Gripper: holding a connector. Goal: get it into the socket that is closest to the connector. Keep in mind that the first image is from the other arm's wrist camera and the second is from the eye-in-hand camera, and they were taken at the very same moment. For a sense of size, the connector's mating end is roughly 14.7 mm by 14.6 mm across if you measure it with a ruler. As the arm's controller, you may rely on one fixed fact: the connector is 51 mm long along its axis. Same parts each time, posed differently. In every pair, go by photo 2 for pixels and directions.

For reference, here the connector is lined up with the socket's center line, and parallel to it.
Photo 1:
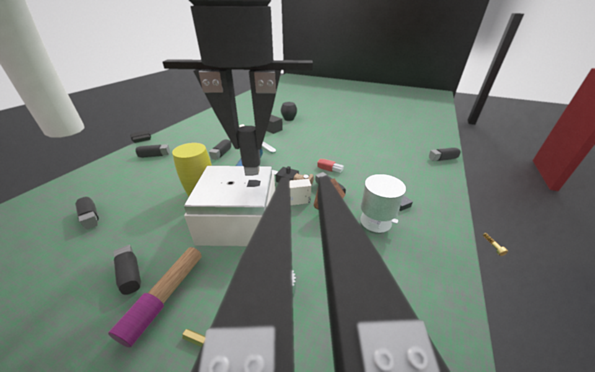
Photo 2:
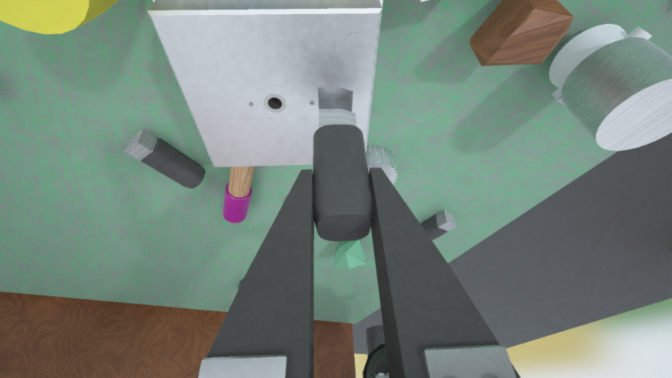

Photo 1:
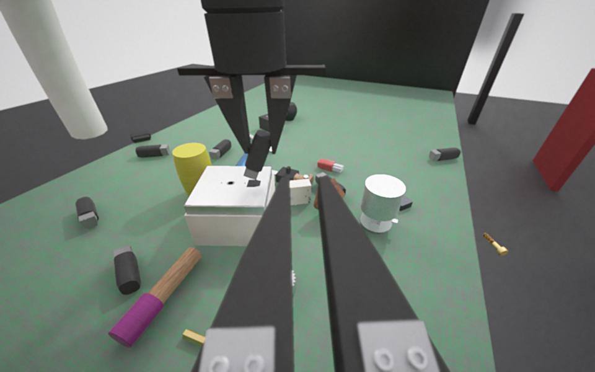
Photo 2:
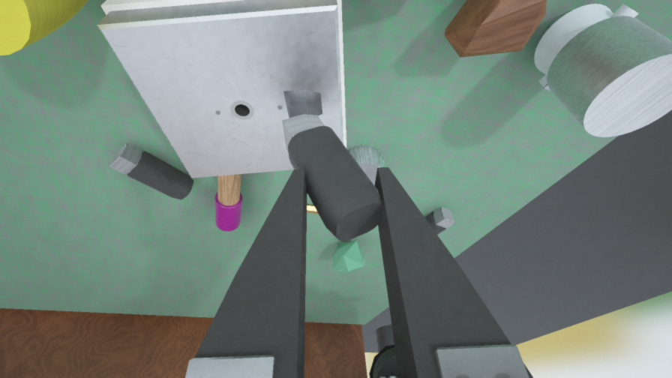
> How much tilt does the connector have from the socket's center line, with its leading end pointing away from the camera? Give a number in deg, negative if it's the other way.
4
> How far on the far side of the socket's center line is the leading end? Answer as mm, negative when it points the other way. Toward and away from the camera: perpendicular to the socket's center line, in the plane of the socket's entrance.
2.8
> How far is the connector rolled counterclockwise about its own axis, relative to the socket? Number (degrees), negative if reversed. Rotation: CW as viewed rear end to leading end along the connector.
-3
